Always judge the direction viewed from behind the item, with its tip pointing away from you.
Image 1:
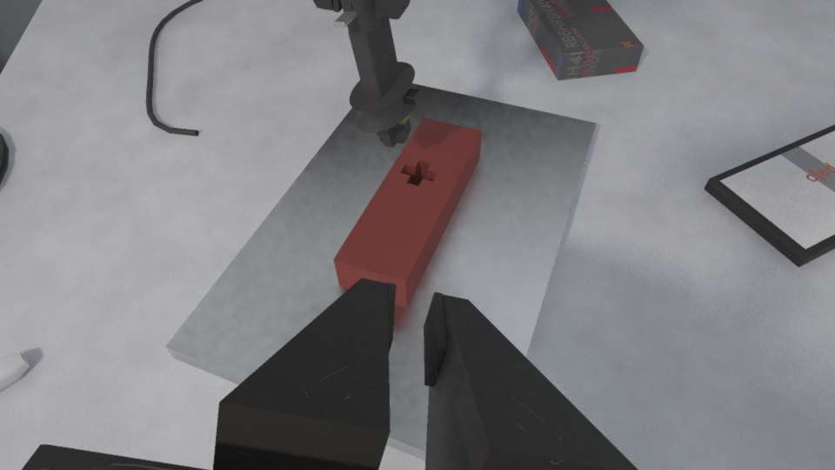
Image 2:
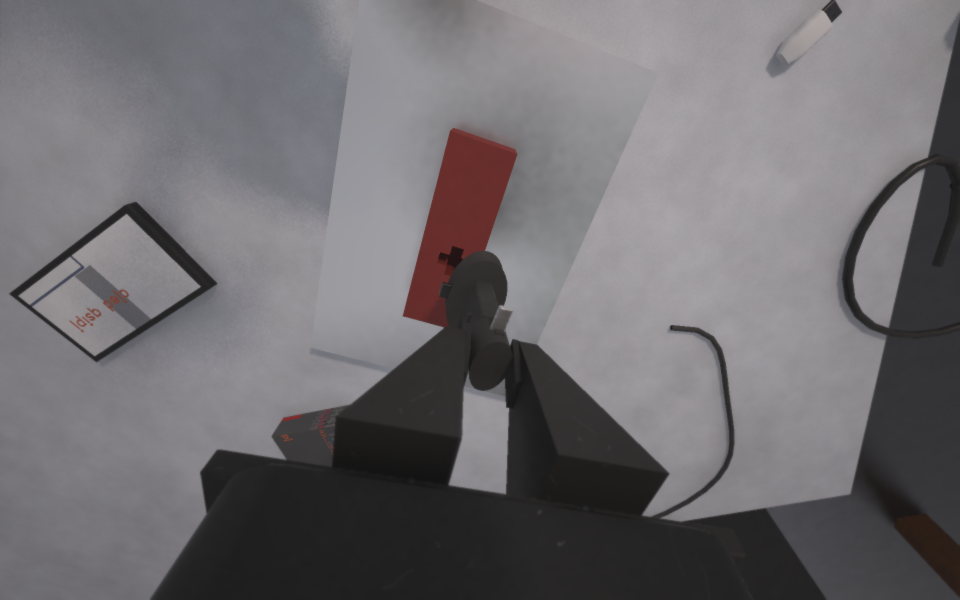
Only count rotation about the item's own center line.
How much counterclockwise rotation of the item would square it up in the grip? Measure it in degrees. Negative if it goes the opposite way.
+6
